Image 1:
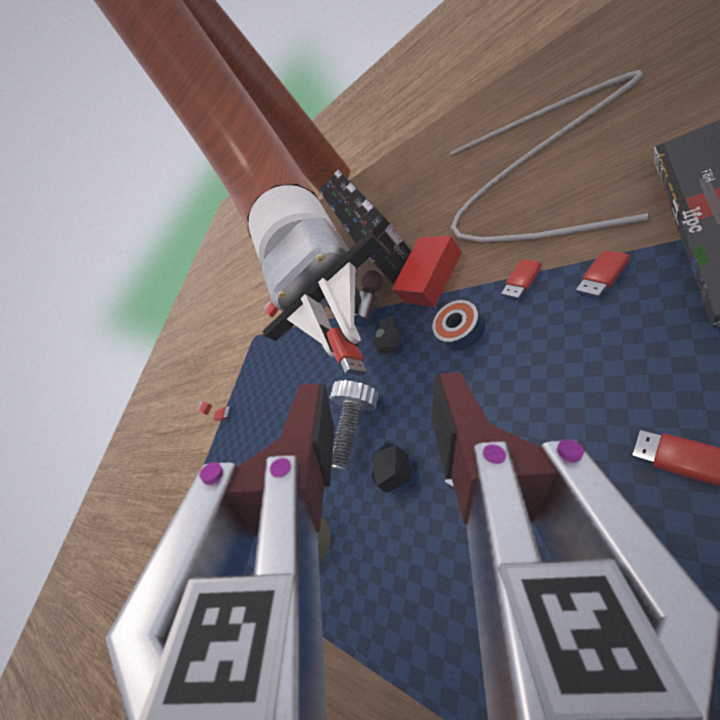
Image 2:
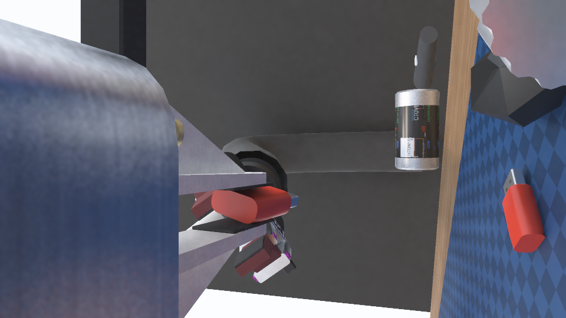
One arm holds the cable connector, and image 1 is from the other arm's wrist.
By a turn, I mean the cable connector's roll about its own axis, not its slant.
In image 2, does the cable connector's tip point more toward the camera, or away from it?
away
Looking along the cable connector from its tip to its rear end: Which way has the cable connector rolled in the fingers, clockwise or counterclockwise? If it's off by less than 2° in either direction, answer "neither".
counterclockwise
